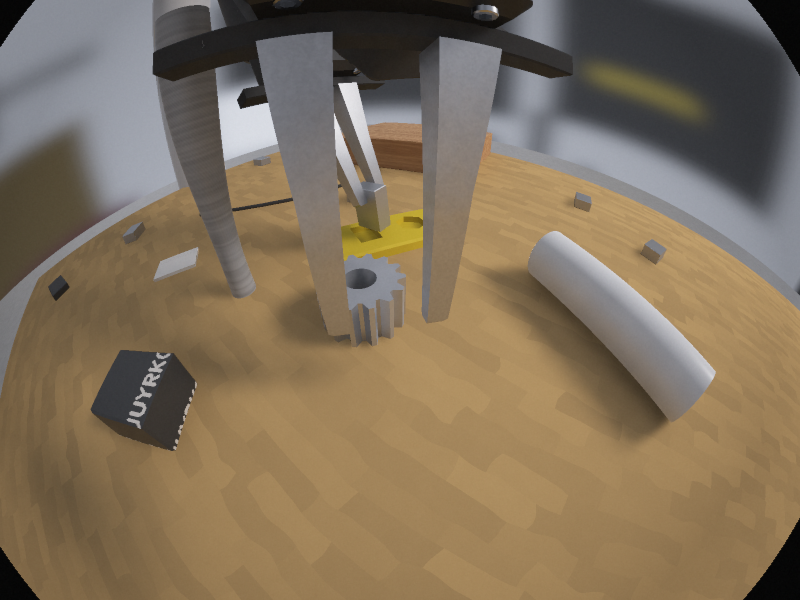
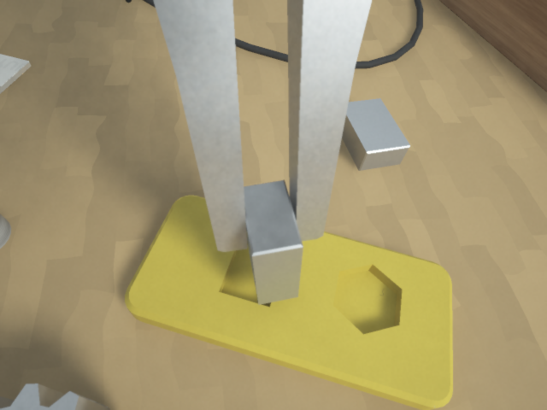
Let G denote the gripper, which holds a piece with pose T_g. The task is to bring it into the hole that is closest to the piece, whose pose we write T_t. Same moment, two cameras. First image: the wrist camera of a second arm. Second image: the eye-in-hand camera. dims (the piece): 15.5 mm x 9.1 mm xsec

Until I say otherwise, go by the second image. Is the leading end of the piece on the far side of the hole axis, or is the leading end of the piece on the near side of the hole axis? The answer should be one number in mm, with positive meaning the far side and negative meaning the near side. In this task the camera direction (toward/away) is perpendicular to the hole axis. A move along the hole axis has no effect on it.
-3.2
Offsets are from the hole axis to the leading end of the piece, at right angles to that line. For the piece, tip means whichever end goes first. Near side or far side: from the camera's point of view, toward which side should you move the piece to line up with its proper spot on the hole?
Far side
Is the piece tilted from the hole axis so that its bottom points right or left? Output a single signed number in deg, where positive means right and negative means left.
5.7
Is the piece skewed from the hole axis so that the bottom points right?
Yes
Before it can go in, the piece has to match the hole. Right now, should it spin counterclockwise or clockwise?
clockwise
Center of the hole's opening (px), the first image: (365,232)
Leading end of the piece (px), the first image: (374,225)
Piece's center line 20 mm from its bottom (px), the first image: (369,192)
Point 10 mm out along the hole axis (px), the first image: (364,216)
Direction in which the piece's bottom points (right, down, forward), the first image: [0.10, 0.72, 0.69]
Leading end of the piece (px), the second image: (271,270)
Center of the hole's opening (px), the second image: (256,264)
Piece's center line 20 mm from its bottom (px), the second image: (269,225)
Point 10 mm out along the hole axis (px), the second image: (257,245)
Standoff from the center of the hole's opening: 4.6 mm
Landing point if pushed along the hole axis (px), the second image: (270,278)
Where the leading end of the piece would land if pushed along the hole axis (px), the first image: (375,232)
